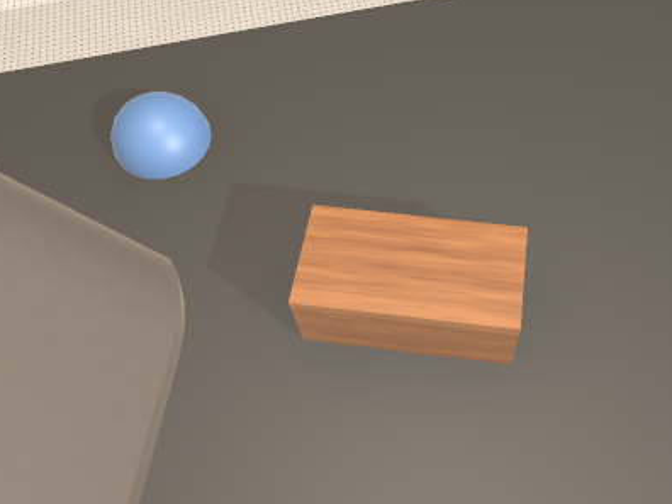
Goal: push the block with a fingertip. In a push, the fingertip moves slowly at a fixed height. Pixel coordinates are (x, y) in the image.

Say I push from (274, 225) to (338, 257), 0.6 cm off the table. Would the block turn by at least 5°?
No
